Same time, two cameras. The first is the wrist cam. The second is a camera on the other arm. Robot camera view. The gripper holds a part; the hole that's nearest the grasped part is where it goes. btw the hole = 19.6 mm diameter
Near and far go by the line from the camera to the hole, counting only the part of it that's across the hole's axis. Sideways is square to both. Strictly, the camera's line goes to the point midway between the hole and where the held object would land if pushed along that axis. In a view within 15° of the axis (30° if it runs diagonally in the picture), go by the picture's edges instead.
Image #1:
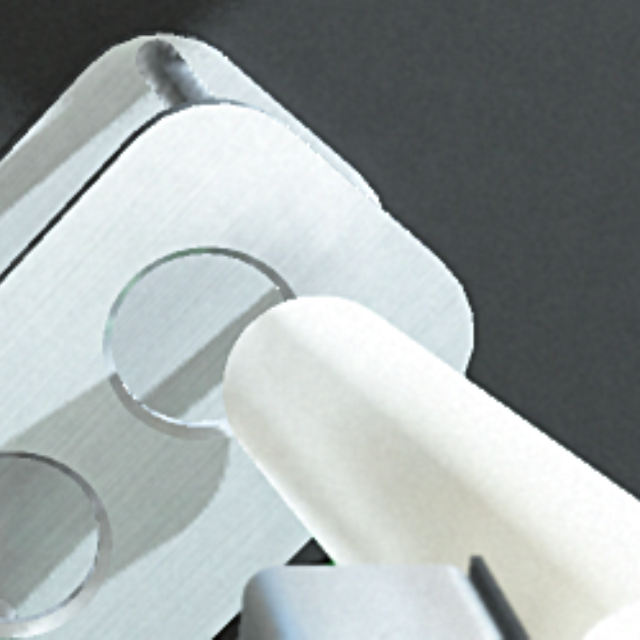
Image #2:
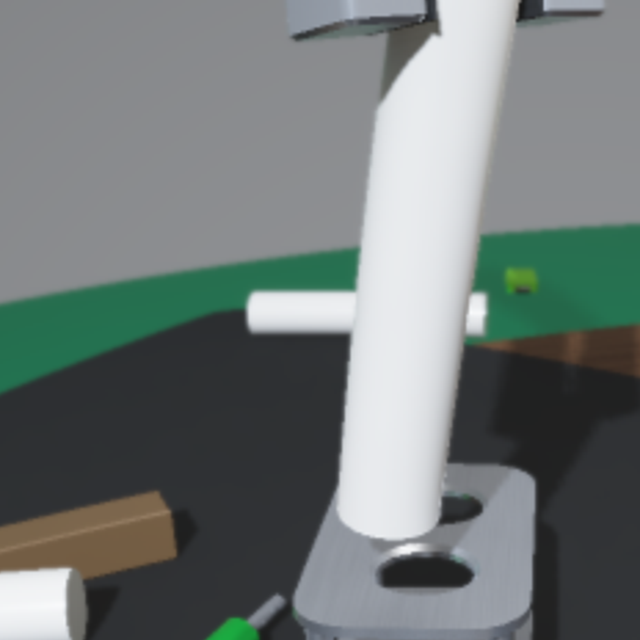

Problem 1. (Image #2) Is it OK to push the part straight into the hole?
No. Tilt the part's back end 7.1 deg left and 7.1 deg away from the camera, pivoting on its tip. Move the part 0.0066 m right and 0.0052 m away from the camera. Then push it straight in.
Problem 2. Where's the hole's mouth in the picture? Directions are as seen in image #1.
(205, 344)
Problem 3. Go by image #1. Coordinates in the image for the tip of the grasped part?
(318, 390)
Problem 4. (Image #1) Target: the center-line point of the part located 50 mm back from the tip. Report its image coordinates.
(454, 519)
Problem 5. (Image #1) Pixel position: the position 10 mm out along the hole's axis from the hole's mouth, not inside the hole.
(224, 378)
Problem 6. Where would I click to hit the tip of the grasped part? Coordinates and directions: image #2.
(388, 511)
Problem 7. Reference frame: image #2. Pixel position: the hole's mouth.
(424, 568)
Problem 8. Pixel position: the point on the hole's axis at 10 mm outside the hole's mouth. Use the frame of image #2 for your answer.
(423, 521)
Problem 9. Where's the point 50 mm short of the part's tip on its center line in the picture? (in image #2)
(418, 255)
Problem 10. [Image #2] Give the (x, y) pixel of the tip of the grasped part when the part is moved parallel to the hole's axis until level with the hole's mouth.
(391, 582)
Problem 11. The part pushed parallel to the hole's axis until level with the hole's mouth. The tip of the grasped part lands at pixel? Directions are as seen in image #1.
(284, 338)
